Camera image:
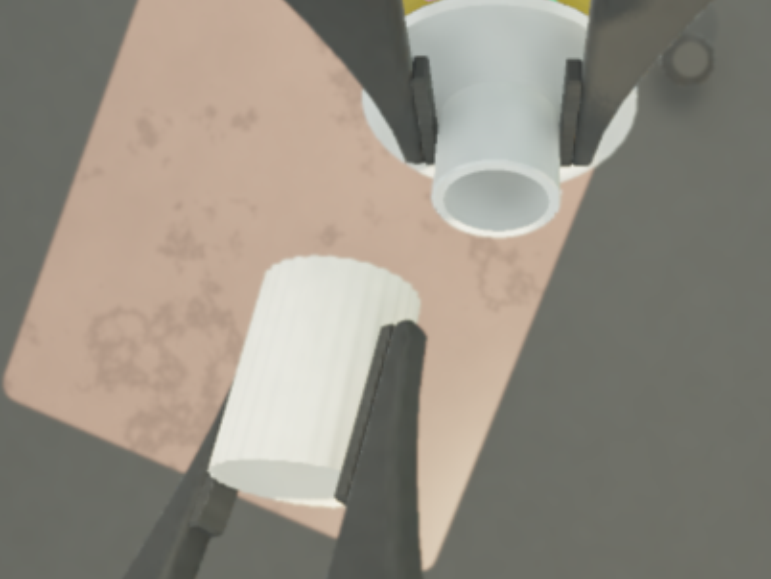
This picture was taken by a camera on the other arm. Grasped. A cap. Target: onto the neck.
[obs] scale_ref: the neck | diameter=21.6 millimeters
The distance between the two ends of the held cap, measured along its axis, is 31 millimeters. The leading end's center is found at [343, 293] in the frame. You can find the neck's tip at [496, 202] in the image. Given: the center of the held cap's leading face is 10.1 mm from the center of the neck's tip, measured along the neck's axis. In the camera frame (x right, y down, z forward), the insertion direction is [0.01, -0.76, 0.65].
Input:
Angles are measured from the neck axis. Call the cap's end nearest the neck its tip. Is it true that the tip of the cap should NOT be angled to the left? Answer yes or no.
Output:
no
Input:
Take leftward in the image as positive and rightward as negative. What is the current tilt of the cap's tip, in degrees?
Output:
-3.3°
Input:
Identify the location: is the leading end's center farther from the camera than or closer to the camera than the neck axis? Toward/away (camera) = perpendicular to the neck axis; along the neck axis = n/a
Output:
farther
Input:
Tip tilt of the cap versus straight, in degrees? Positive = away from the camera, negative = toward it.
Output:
-4.3°
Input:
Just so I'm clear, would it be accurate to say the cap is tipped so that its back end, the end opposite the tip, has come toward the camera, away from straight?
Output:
No
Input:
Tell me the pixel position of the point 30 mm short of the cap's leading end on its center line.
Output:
[301, 478]
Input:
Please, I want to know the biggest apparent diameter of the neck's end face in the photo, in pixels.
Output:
124 px
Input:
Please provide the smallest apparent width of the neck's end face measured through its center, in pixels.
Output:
72 px
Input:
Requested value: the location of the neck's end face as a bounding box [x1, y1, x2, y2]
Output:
[434, 163, 558, 236]
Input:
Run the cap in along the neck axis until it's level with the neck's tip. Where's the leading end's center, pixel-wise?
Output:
[351, 243]
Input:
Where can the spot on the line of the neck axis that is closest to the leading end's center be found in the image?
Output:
[494, 254]
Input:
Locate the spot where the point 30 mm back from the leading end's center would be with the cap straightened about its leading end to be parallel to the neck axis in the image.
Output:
[312, 474]
